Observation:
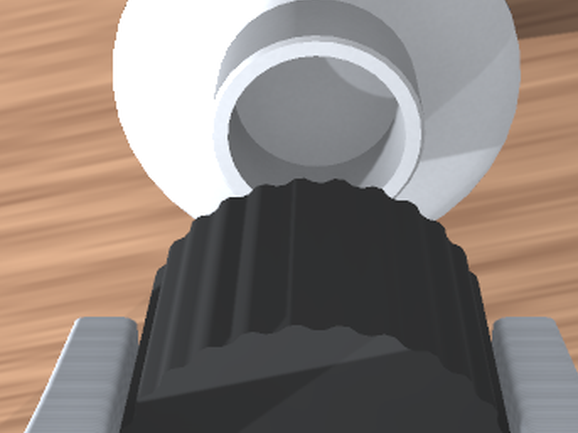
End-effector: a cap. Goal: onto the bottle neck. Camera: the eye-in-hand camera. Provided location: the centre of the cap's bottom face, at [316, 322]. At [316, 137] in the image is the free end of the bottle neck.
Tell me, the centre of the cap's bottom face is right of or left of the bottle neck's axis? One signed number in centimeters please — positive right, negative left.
0.0
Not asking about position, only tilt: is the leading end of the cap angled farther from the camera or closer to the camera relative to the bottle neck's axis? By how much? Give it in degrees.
1 degree closer
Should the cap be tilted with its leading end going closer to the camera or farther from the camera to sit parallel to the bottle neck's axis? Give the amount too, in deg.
1 degree farther
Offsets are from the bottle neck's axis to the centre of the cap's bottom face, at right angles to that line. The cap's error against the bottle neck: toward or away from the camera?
Away
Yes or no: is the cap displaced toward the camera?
No
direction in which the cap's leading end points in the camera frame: [0.01, -0.40, 0.92]
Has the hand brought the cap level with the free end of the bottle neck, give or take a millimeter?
no
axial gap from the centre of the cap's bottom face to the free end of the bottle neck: 3.7 cm
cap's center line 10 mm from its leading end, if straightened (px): [316, 379]
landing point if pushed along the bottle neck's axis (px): [315, 163]
